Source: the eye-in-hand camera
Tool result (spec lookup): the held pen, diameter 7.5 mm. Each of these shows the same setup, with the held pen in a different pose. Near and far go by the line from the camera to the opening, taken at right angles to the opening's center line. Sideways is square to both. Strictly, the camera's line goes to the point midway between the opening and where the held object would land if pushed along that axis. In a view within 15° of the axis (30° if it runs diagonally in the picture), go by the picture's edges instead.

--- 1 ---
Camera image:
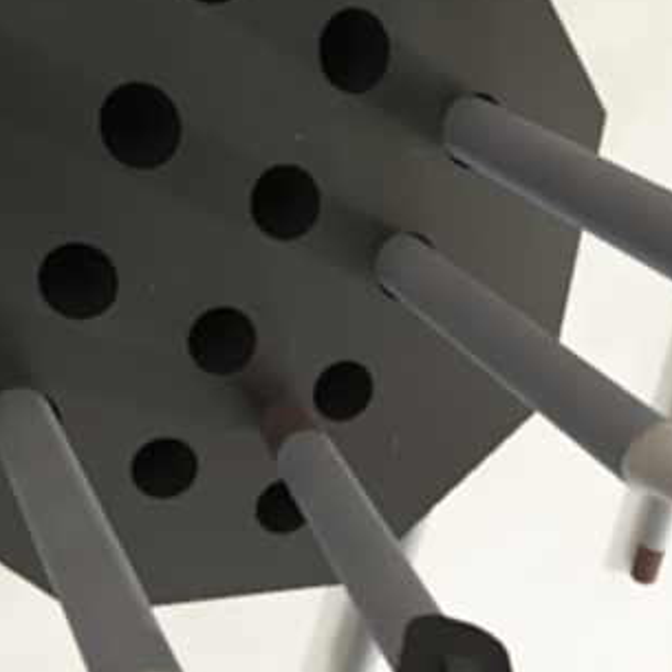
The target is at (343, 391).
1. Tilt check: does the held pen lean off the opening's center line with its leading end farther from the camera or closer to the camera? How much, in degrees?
4.9° farther

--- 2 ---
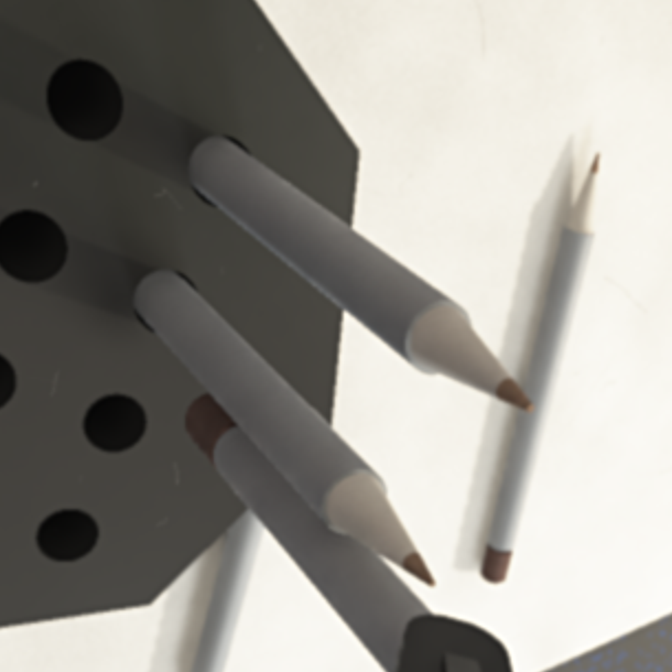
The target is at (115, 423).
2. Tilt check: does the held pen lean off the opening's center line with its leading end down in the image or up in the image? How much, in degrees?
0.1° down

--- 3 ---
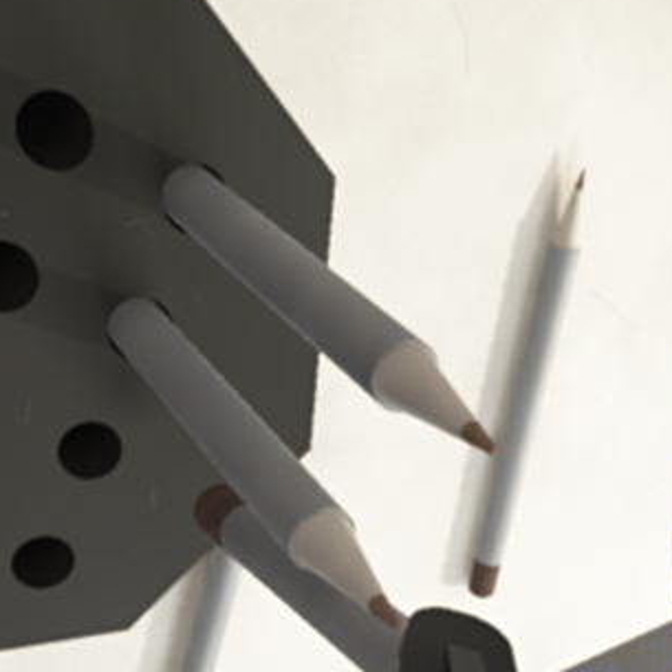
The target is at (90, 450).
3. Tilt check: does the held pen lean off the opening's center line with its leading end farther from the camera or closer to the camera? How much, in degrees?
10.6° farther

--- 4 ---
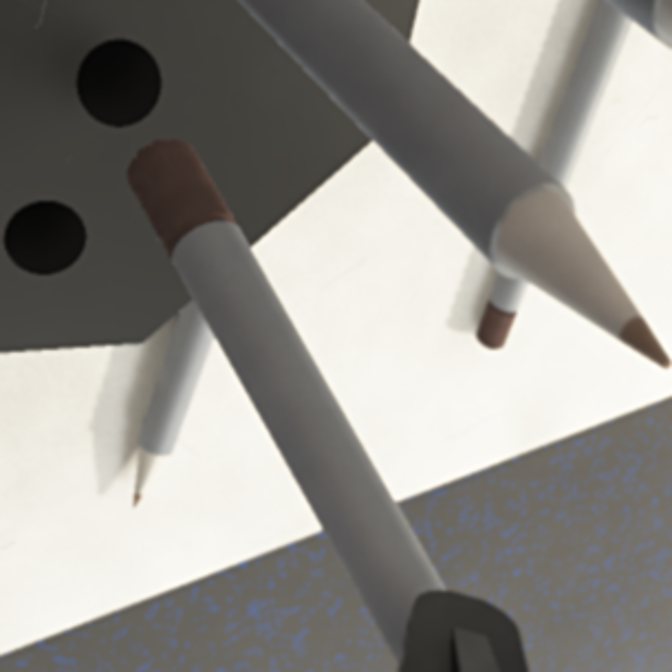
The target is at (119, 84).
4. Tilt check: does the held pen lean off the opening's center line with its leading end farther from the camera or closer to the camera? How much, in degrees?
19.2° closer

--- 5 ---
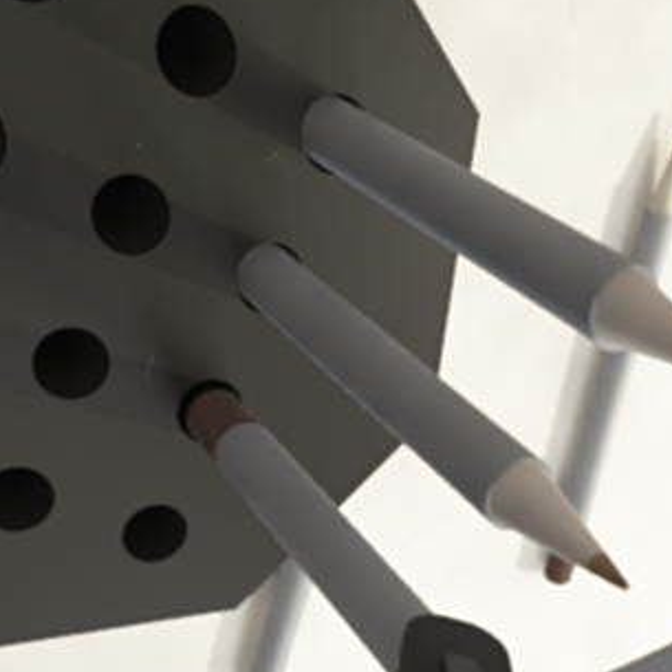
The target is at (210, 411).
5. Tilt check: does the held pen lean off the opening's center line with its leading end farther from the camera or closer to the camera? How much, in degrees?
0.0°

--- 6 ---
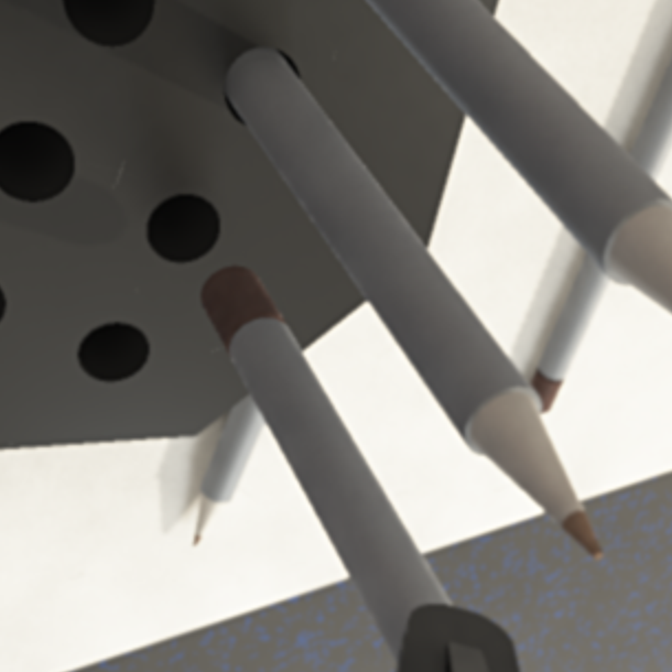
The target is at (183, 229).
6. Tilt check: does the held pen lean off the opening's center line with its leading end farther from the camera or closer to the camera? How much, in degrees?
1.1° closer

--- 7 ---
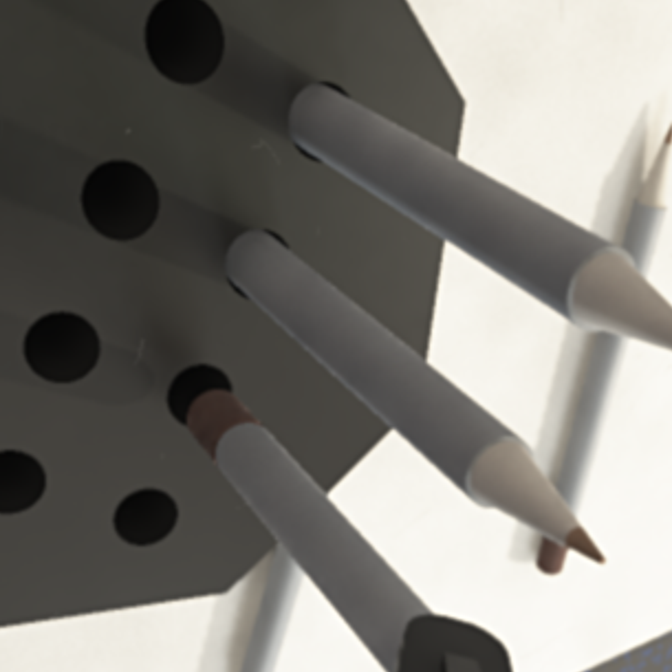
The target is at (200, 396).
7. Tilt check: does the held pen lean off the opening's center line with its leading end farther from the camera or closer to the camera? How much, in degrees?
0.1° farther
